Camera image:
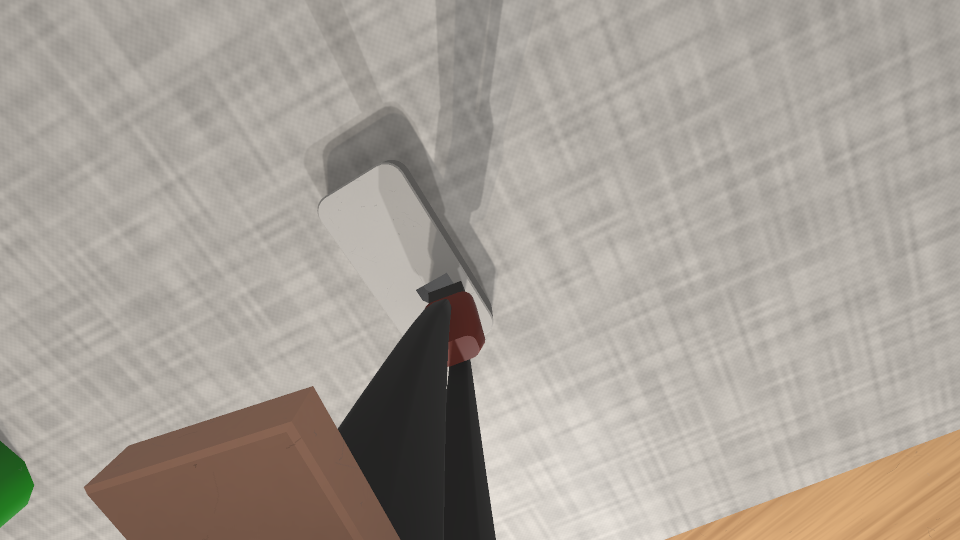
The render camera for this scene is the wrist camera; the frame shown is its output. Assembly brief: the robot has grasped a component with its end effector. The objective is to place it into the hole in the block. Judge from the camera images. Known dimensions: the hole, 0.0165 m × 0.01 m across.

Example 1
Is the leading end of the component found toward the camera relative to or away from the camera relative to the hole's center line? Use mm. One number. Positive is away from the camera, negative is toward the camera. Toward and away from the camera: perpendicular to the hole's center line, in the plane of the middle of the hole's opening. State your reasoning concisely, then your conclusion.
Tip at (448, 294), hole at (436, 290)
Gap along the axis ≈ 1.2 mm
Pushed straight in, it lands at (448, 293)
Its miss has a component of 1.9 px away from the camera
Scale that way ≈ 2.04 px/mm
Offset = 1.9 / 2.04 = 0.9 mm
Final answer: +0.9
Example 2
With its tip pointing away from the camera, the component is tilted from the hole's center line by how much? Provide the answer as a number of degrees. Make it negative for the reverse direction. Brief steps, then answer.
If it were straight, the component would be seen about 23° from end-on
It's seen about 28° from end-on
Its rear end leans 28 - 23 = 5° away from the camera, so its tip points toward the camera
Final answer: -5
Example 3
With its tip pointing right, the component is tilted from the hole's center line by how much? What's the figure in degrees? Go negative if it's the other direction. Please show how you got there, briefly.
Tip at (448, 294)
30 mm back along its center line: (453, 331)
If it were straight, that would be at (444, 324)
The difference has a component of 10.4 px right
At about 2.6 px/mm, that's 10.4 / 2.6 = 4.0 mm
Its rear end leans asin(4.0 / 30) = 8° that way, so its tip points left
Final answer: -8
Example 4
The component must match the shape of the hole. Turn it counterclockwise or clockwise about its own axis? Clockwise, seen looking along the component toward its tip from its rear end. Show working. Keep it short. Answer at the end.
Across its tip, its midline runs from (431, 300) to (464, 288)
Matched to the hole, that would run from (433, 303) to (463, 286)
So it's rolled about 11° clockwise
Final answer: Counterclockwise
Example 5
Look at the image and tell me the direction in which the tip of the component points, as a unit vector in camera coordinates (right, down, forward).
[-0.14, -0.41, 0.90]
